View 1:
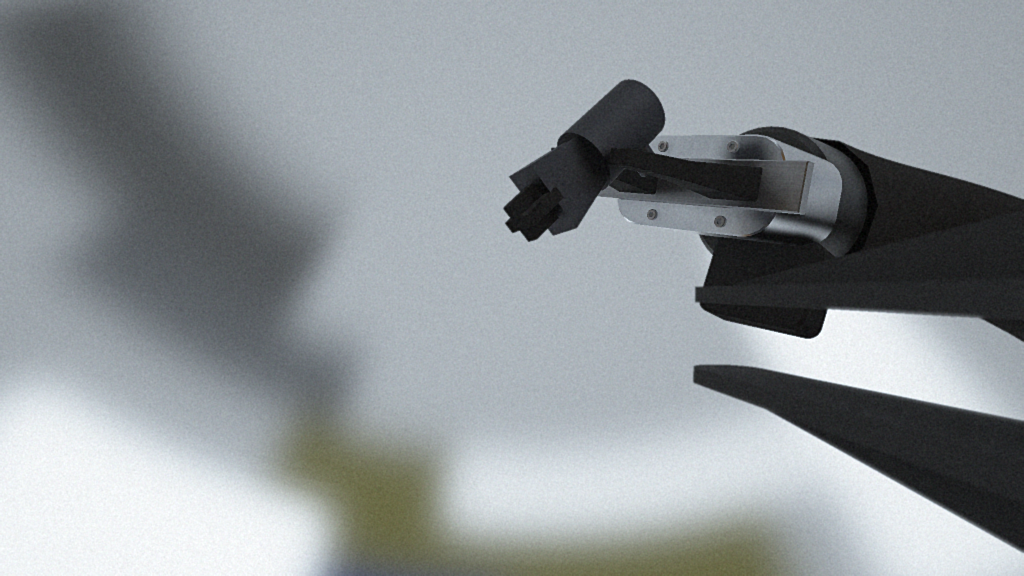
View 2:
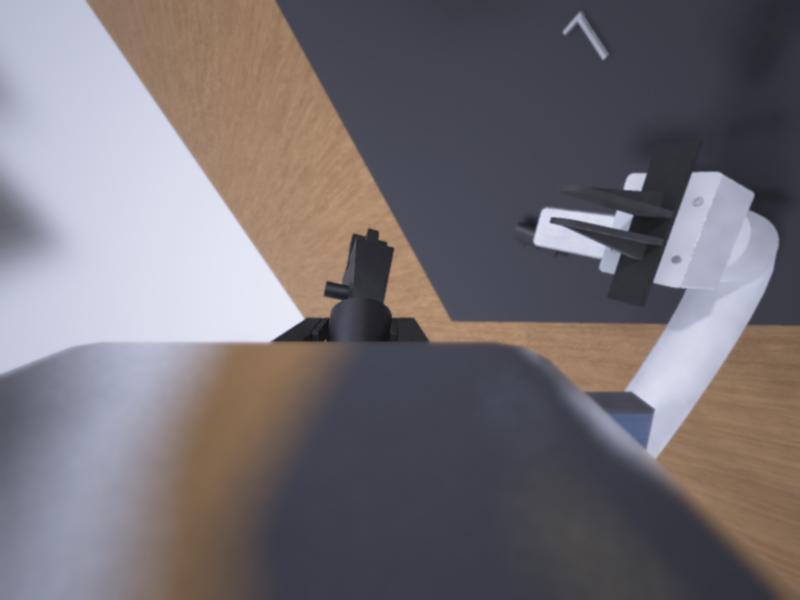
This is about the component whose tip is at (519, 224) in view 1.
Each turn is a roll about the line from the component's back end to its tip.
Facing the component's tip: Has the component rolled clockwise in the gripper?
no
